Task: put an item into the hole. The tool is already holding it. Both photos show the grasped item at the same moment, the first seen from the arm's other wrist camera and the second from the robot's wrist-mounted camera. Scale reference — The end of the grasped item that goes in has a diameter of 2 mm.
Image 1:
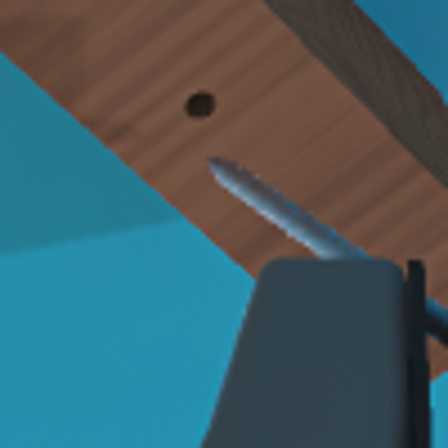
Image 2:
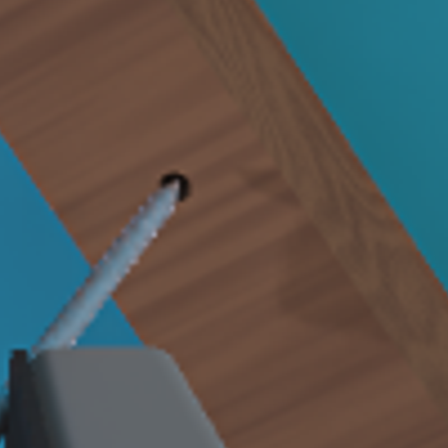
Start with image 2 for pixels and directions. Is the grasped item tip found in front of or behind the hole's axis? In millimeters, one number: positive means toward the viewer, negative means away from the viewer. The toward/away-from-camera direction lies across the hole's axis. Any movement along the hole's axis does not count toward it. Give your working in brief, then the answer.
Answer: Image 2: tip at (177, 182), hole at (174, 187)
Image 1: tip at (207, 158), hole at (200, 105)
Let g be the gap along the axis, d the offset away from image 2's camera, and s the offset to the right in image 2
s ≈ 0.1 mm
In image 2 it looks -0.4 mm out along the axis: 0.37 g + 0.93 d = -0.4
In image 1 it looks 4.0 mm out along the axis: 0.59 g - 0.77 d - 0.25 s = 4.0
Solving: g = 4.1 mm, d = -2.1 mm
Final answer: 2.1
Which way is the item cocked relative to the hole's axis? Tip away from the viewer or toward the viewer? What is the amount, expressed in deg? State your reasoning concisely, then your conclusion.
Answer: Tip at (177, 182)
20 mm back along its center line: (66, 328)
If it were straight, that would be at (159, 294)
The difference has a component of 59.6 px away from the viewer
At about 13.6 px/mm, that's 59.6 / 13.6 = 4.4 mm
Its rear end leans asin(4.4 / 20) = 13° that way, so its tip points toward the viewer
Final answer: toward, 13 degrees
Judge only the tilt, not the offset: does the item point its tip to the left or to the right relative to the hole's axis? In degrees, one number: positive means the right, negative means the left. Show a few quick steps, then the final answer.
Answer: Tip at (177, 182)
20 mm back along its center line: (66, 328)
If it were straight, that would be at (159, 294)
The difference has a component of 87.5 px to the left
At about 15.3 px/mm, that's 87.5 / 15.3 = 5.7 mm
Its rear end leans asin(5.7 / 20) = 17° that way, so its tip points to the right
Final answer: 17
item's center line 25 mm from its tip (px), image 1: (386, 285)
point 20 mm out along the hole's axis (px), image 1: (256, 267)
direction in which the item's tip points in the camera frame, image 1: [-0.54, -0.23, 0.81]
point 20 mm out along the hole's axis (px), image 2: (157, 296)
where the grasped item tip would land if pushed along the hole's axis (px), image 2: (180, 163)
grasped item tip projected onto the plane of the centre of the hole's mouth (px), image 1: (197, 128)
